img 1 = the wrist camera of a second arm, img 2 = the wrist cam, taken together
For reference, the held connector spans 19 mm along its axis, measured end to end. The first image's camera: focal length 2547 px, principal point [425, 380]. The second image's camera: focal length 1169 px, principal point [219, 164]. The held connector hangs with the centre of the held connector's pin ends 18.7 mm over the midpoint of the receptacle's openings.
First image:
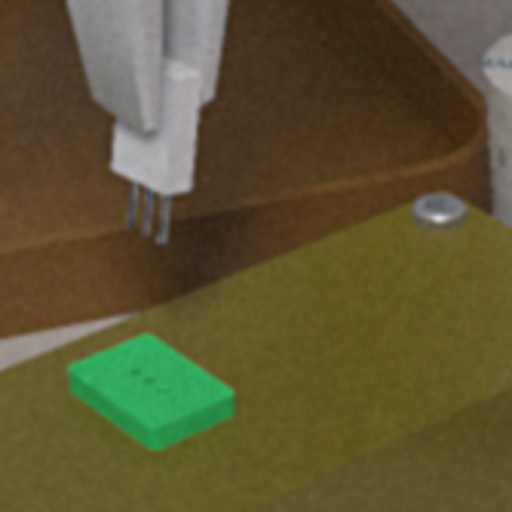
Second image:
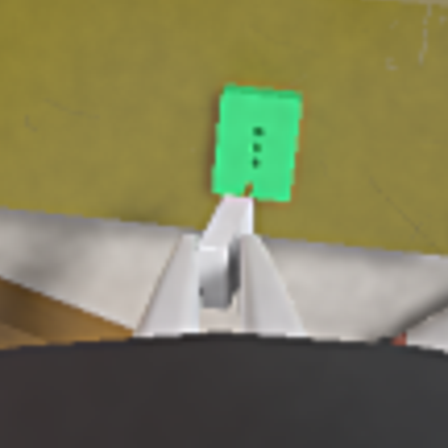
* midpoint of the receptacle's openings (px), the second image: [256, 147]
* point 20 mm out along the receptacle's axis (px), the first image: [142, 221]
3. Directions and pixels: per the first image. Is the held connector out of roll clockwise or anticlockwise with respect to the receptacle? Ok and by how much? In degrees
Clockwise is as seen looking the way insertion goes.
5 deg anticlockwise
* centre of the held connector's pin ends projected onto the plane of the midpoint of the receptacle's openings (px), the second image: [256, 143]
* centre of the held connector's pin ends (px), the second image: [249, 203]
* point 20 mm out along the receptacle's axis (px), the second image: [249, 212]
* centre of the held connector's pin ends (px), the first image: [146, 234]
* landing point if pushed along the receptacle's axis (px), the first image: [153, 382]
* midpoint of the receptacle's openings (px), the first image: [150, 380]
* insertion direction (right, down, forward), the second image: [0.07, -0.44, 0.90]
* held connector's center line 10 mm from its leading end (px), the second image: [231, 240]
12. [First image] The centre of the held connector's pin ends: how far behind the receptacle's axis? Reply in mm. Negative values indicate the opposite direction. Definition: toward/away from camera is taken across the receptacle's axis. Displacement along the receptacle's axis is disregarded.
-1
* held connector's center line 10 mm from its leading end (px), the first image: [154, 146]
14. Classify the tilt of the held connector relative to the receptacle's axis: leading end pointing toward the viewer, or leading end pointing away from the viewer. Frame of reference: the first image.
toward
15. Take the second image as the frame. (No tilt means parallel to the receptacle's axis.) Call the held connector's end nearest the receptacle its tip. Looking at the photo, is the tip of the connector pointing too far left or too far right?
It's pointing too far right.
